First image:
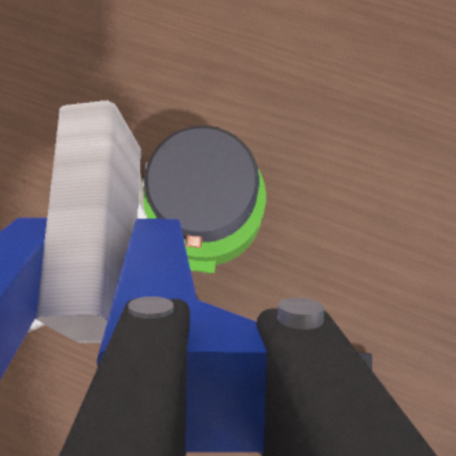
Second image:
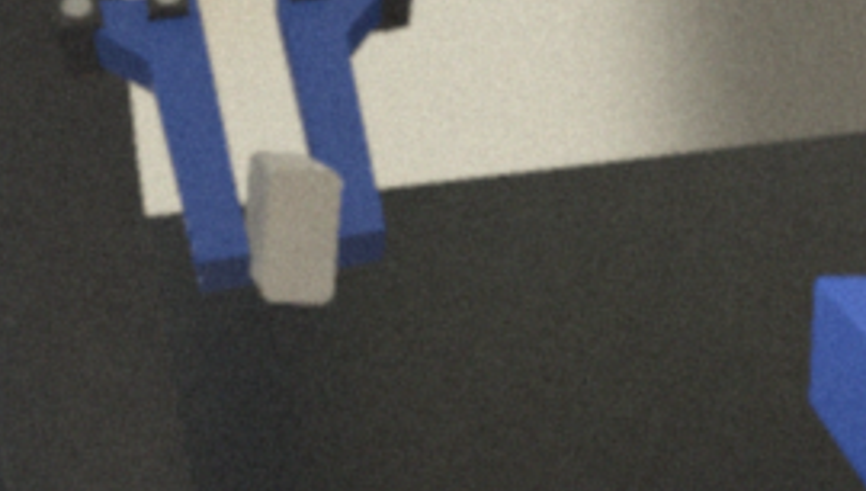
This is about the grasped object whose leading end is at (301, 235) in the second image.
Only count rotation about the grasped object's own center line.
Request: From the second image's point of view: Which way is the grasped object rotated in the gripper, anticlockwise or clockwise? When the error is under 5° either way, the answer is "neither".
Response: Clockwise
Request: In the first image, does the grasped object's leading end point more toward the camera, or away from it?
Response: Away
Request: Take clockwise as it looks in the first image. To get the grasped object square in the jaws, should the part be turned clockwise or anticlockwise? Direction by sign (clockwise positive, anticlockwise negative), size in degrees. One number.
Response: 13
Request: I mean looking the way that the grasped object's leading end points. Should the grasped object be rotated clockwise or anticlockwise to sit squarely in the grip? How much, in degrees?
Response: Clockwise, 13°
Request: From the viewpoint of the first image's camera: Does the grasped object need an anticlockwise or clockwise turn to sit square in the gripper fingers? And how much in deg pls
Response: Clockwise, 13°
